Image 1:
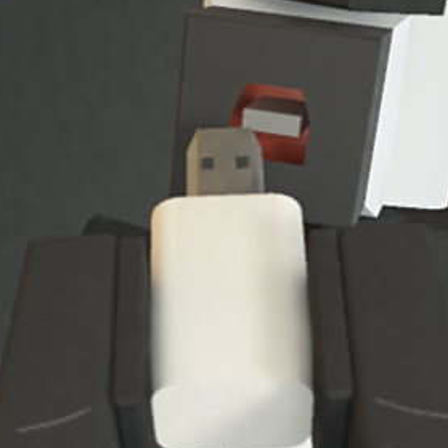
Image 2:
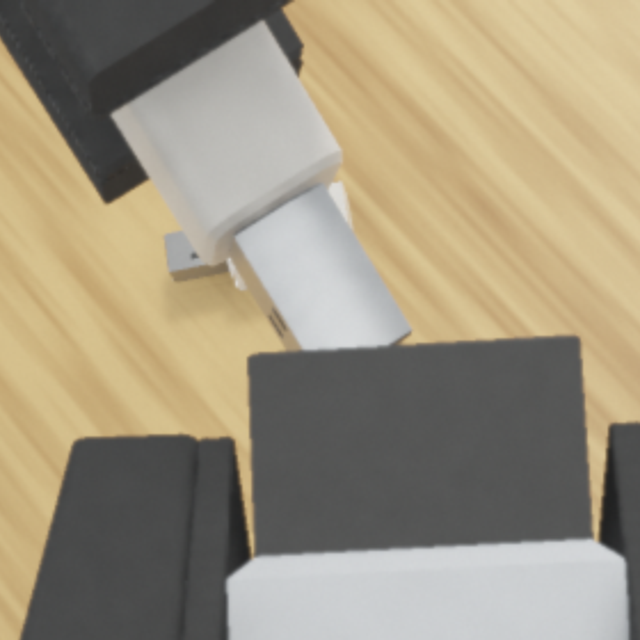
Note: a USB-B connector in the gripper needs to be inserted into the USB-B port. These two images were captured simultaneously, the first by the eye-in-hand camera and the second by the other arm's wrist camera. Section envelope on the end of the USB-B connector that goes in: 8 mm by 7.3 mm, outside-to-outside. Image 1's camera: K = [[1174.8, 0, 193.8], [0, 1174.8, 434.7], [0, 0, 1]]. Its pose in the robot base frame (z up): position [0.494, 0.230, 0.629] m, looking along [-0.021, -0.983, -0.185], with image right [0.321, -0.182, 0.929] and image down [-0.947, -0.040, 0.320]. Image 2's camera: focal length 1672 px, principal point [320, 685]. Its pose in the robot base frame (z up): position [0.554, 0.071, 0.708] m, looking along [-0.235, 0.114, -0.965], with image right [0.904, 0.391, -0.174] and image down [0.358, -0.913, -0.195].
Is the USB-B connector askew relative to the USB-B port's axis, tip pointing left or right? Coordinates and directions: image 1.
Left

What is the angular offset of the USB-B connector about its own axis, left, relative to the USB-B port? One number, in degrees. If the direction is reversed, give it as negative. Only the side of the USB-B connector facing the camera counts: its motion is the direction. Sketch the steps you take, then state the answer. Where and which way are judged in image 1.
Across its tip, its midline runs from [187, 155] to [261, 152]
Matched to the USB-B port, that would run from [187, 152] to [261, 154]
So it's rolled about 5° left
So: 5

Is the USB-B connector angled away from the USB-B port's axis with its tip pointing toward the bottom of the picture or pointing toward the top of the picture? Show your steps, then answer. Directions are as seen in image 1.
Tip at [224, 153]
30 mm back along its center line: [231, 368]
If it were straight, that would be at [146, 214]
The difference has a component of 164.7 px toward the bottom of the picture
At about 10.81 px/mm, that's 164.7 / 10.81 = 15.2 mm
Its tail end leans asin(15.2 / 30) = 30° that way, so its tip points toward the top of the picture
So: Up

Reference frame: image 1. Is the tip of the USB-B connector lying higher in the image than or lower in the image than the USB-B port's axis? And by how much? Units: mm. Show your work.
Tip at [224, 153], USB-B port at [269, 123]
Gap along the axis ≈ 3.6 mm
Pushed straight in, it lands at [231, 148]
Its miss has a component of 25.7 px toward the bottom of the picture
Scale that way ≈ 9.26 px/mm
Offset = 25.7 / 9.26 = 2.8 mm
So: 2.8 mm lower
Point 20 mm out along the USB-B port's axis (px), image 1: [229, 155]
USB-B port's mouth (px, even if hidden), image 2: [412, 395]
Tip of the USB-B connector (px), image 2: [364, 365]
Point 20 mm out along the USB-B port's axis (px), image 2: [398, 117]
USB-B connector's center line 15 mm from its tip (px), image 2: [250, 178]
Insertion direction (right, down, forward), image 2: [0.04, 0.99, -0.14]
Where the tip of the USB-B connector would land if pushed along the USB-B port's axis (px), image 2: [366, 415]

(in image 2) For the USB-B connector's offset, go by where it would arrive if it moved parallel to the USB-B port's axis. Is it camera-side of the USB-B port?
No.

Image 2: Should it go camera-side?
Yes.
